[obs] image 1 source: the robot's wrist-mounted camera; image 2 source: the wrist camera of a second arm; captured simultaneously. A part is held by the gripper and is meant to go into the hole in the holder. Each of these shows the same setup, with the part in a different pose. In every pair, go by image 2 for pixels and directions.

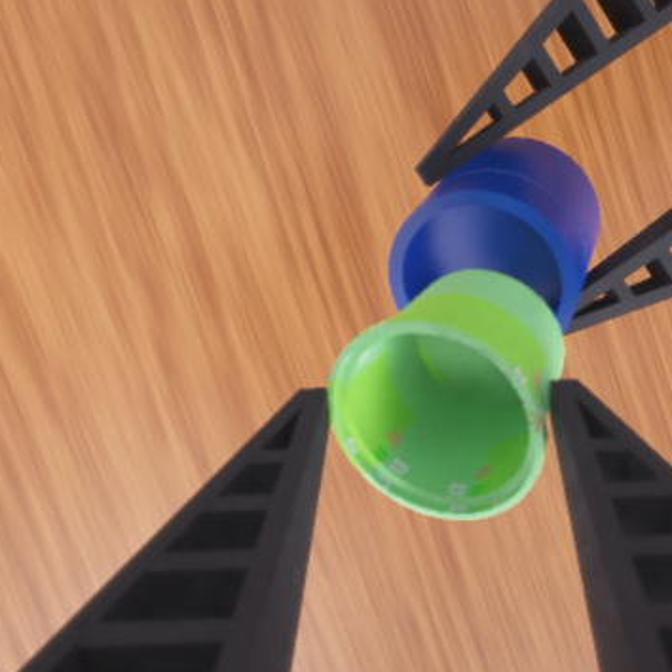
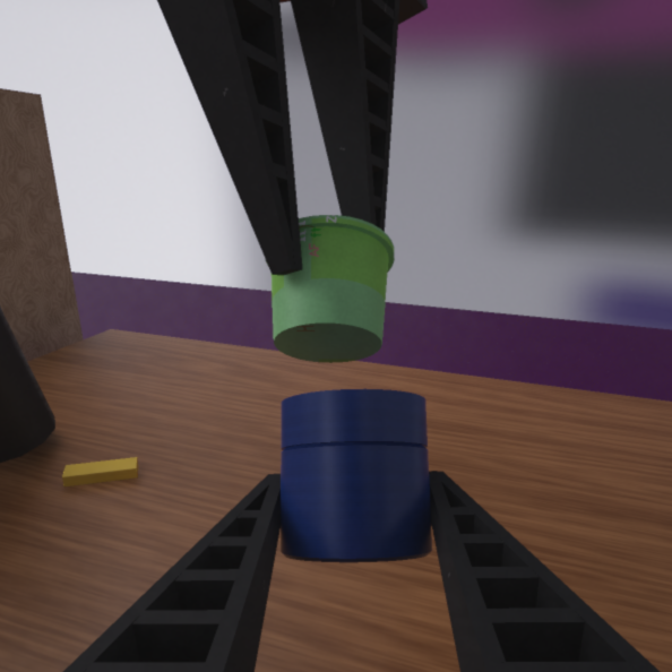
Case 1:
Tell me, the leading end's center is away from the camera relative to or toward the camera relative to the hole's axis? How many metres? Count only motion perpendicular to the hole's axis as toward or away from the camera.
Toward, 0.0012 m

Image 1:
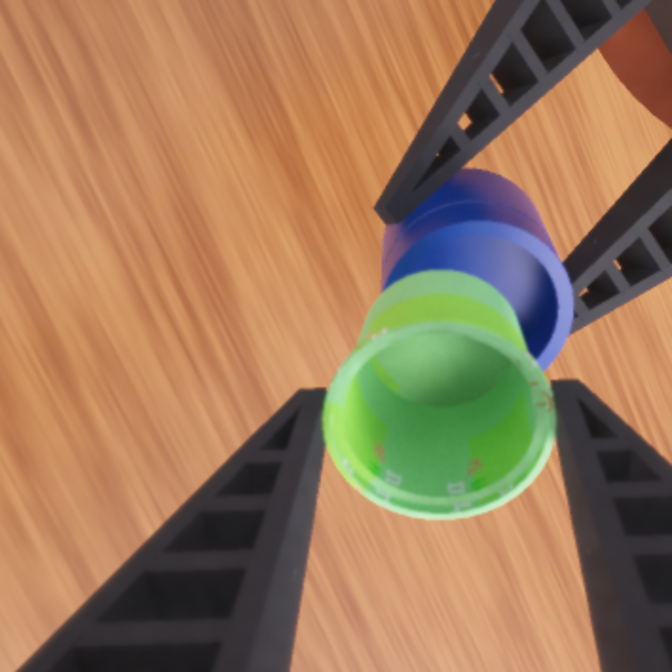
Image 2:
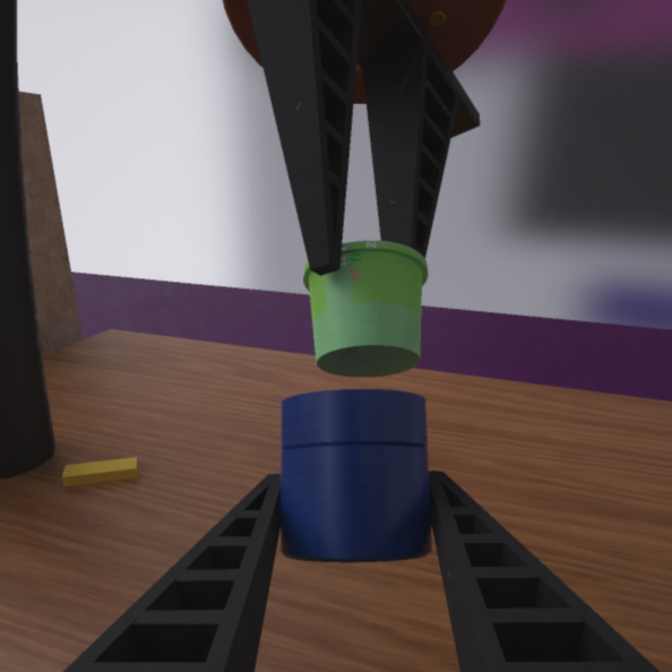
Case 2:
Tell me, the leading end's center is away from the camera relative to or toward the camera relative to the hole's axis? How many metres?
Away, 0.0057 m
